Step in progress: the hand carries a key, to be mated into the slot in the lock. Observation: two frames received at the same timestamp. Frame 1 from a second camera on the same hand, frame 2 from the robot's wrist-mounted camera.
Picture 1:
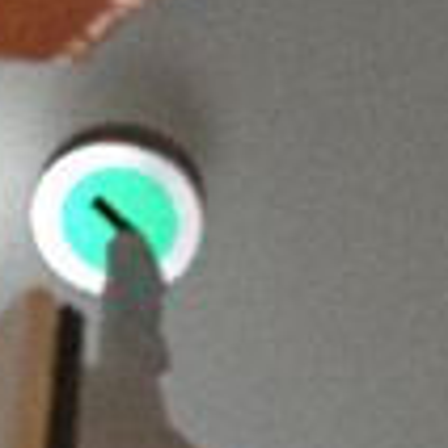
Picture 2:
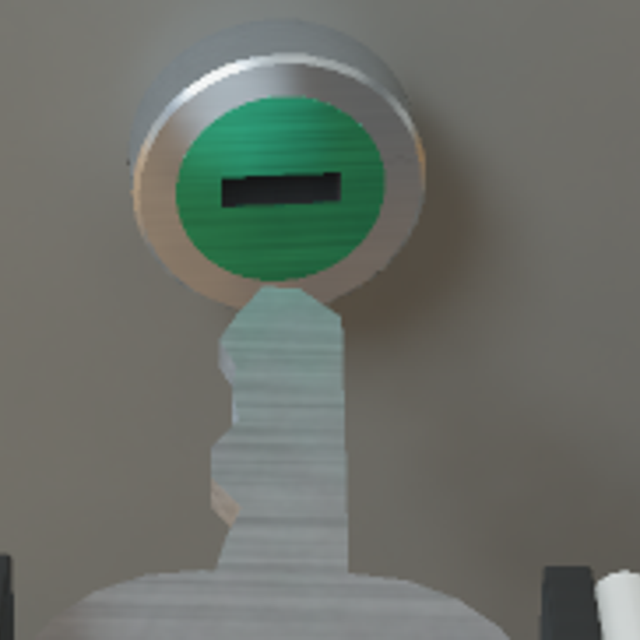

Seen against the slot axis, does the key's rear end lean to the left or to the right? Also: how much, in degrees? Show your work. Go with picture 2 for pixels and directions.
Tip at (280, 300)
20 mm back along its center line: (277, 518)
If it were straight, that would be at (321, 518)
The difference has a component of 43.4 px to the left
At about 18.92 px/mm, that's 43.4 / 18.92 = 2.3 mm
Its rear end leans asin(2.3 / 20) = 7° that way, so its tip points to the right
Answer: 7 degrees left
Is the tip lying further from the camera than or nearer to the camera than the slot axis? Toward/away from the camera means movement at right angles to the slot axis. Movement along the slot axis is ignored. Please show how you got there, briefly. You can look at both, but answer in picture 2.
Picture 2: tip at (280, 300), slot at (280, 189)
Picture 1: tip at (137, 241), slot at (117, 221)
Let g be the gap along the axis, d the offset away from picture 2's camera, and s the offset to the right in picture 2
s ≈ -1.4 mm
In picture 2 it looks 6.4 mm out along the axis: 0.53 g + 0.85 d + 0.01 s = 6.4
In picture 1 it looks 1.6 mm out along the axis: 0.49 g - 0.81 d - 0.34 s = 1.6
Solving: g = 7.3 mm, d = 3.0 mm
Answer: further
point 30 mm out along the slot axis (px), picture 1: (81, 386)
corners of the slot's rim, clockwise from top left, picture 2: (220, 177), (340, 171), (340, 201), (220, 207)
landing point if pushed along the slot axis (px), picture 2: (267, 234)
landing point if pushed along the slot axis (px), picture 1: (143, 208)
